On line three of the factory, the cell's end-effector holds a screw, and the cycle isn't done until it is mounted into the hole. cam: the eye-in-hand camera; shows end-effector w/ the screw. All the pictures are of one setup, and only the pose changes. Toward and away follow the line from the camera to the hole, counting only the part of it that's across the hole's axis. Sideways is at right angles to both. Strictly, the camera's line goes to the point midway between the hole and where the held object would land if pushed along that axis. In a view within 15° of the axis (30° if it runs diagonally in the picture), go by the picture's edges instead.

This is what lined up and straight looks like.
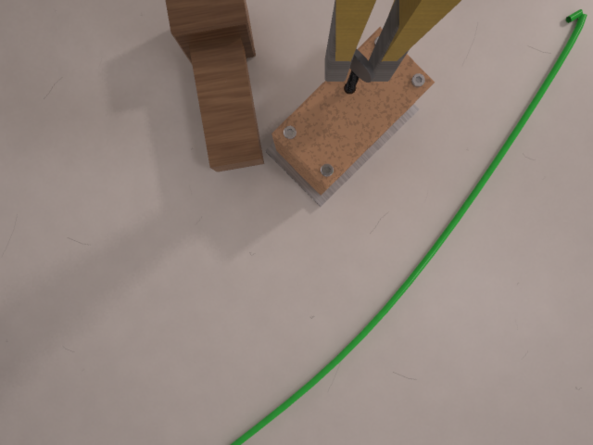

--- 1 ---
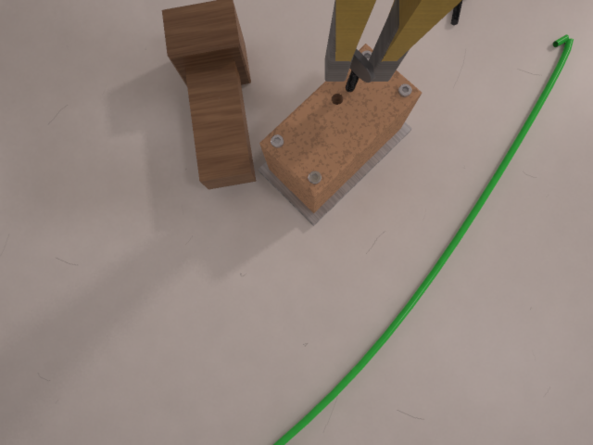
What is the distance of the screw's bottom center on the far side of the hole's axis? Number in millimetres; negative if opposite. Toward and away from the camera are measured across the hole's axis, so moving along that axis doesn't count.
+4.6
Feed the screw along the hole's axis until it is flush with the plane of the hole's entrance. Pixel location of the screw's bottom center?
(349, 90)

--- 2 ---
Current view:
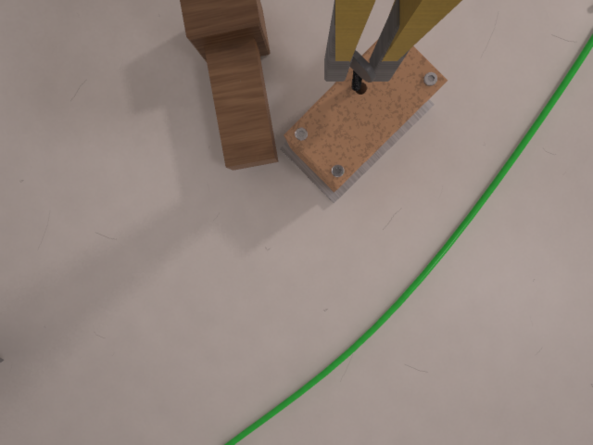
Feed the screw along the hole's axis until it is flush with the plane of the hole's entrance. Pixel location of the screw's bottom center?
(355, 87)

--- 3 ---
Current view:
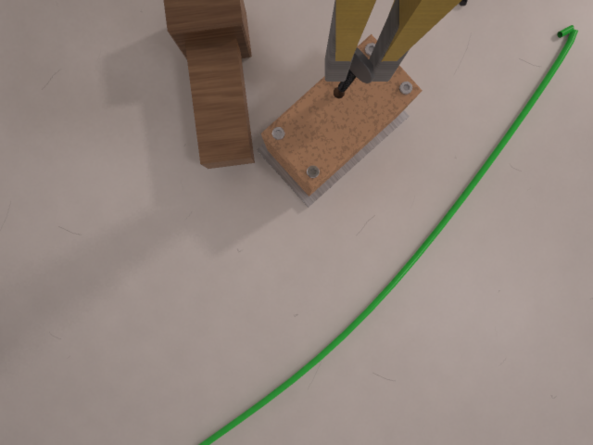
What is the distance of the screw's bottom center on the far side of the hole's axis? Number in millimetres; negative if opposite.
+0.9
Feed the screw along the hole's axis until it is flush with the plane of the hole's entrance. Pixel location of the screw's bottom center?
(341, 91)

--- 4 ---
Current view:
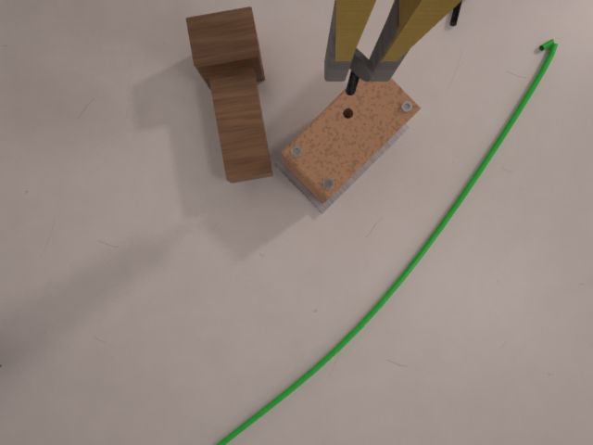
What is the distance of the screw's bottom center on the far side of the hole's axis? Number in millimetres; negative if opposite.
+0.3
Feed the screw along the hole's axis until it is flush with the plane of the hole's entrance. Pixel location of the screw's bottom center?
(342, 110)

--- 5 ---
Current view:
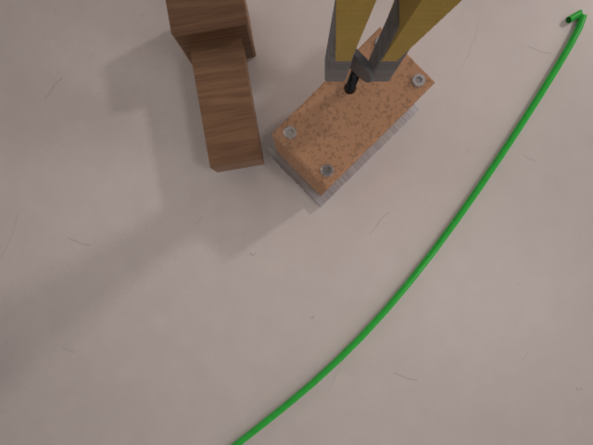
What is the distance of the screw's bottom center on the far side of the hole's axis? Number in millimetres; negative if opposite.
0.0
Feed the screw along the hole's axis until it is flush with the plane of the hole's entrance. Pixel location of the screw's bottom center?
(349, 88)

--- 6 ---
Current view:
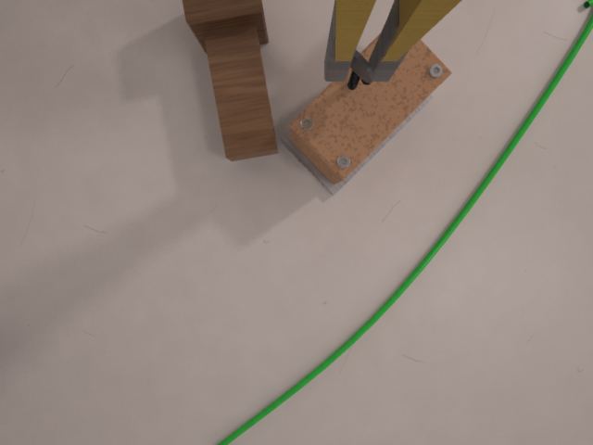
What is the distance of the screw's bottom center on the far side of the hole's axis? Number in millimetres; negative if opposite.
-5.3
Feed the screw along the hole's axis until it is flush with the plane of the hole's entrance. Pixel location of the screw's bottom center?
(352, 85)

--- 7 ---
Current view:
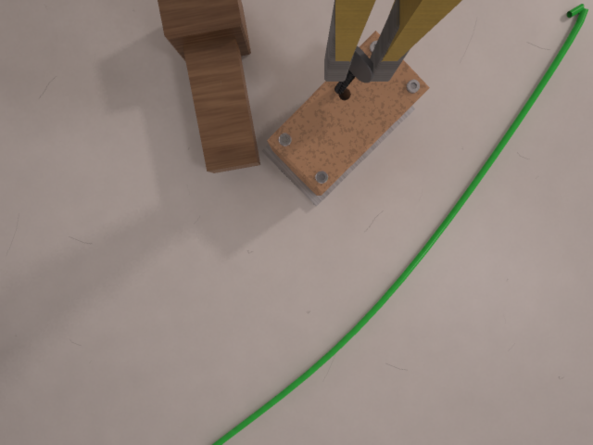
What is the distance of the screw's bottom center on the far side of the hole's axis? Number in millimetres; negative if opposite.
+0.5
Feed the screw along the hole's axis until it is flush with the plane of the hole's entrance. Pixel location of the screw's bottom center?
(338, 90)
